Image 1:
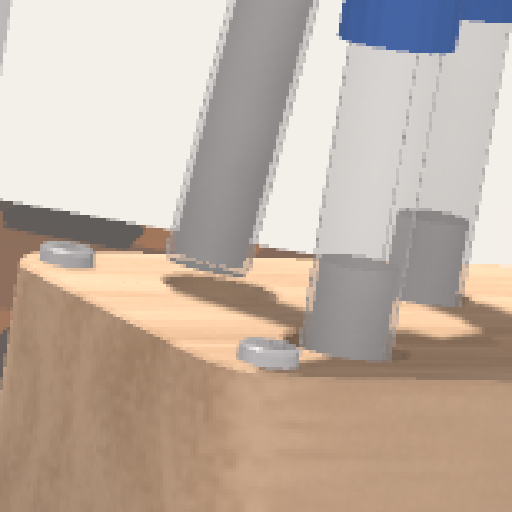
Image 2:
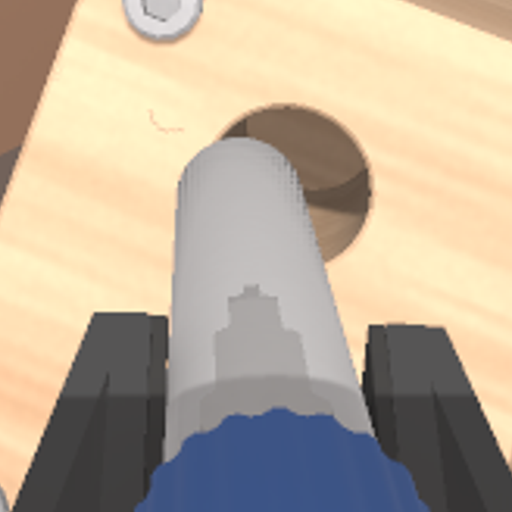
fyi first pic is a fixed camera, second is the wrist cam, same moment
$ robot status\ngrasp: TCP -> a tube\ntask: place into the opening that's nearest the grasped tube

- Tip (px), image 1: [205, 267]
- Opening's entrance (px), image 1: [221, 286]
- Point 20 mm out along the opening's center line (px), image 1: [253, 83]
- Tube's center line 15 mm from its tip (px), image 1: [244, 115]
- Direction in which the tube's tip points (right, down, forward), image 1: [-0.21, 0.96, 0.18]
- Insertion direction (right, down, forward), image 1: [-0.10, 0.97, 0.24]
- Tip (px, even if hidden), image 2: [238, 196]
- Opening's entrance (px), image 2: [286, 190]
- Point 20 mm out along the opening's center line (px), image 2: [260, 254]
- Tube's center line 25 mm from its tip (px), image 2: [250, 295]
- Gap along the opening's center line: 2 mm
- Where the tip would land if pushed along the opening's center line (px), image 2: [241, 190]
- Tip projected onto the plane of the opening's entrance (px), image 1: [202, 289]
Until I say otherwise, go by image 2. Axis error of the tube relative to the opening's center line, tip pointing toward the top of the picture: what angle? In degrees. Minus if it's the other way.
1.2
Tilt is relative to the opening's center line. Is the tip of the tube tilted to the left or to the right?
The tip is tilted to the left.
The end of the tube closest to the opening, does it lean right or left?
It leans left.
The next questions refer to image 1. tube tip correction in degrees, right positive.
5.2
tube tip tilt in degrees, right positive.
-5.2
